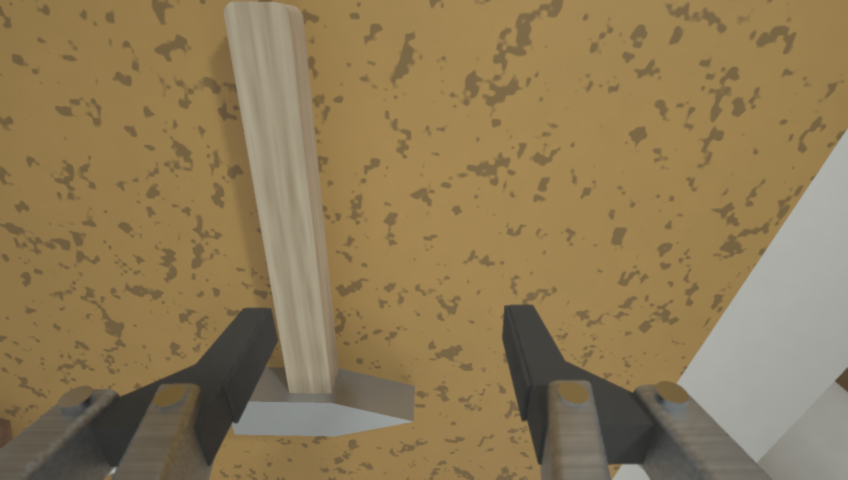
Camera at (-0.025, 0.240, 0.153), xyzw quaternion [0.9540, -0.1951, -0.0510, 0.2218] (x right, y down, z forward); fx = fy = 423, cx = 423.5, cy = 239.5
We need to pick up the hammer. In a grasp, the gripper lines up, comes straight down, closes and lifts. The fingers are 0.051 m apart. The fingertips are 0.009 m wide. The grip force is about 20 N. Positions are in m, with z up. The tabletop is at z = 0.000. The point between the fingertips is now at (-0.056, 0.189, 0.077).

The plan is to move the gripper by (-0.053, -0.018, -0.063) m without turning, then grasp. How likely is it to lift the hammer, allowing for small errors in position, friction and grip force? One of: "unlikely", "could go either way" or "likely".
could go either way
